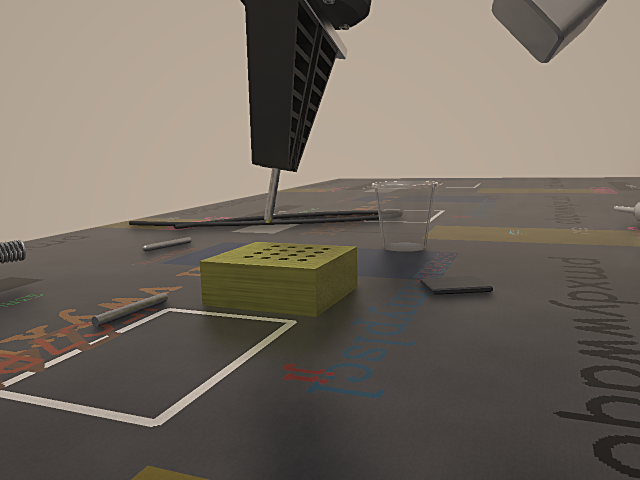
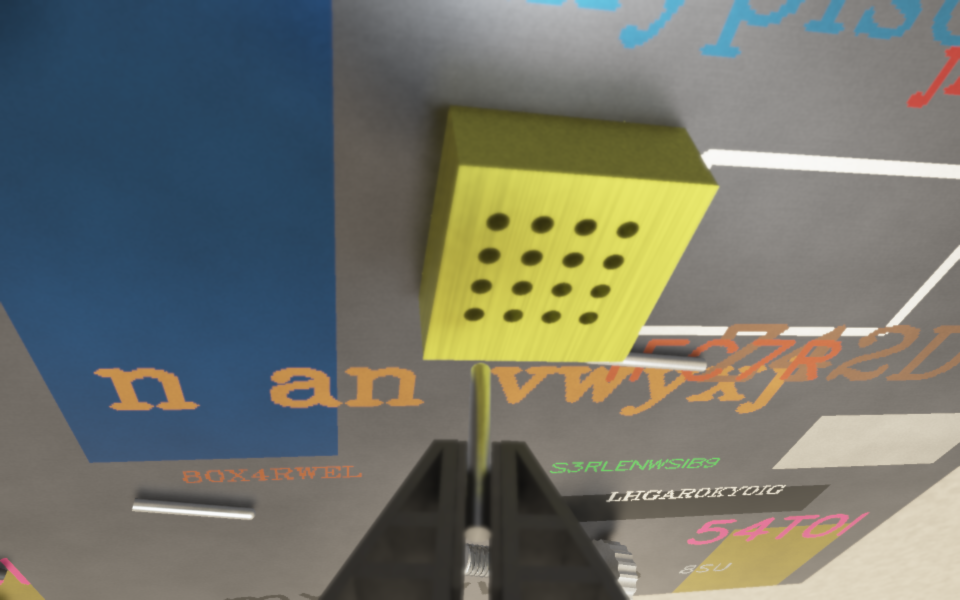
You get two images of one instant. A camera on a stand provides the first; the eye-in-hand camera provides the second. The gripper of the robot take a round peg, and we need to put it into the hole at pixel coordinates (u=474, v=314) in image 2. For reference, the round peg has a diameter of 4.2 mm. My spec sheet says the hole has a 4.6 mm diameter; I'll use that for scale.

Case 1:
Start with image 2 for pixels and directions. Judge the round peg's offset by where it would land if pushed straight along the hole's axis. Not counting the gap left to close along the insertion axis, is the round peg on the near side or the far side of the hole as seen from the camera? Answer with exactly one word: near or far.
far

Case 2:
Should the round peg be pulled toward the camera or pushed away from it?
pulled

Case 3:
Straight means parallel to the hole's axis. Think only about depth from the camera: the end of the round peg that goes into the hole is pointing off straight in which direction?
Away from the camera

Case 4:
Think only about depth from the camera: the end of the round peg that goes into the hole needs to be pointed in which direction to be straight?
Toward the camera

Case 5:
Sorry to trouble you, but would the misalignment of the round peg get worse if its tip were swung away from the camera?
Yes

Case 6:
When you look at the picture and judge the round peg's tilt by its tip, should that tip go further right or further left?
The tip should go further left.
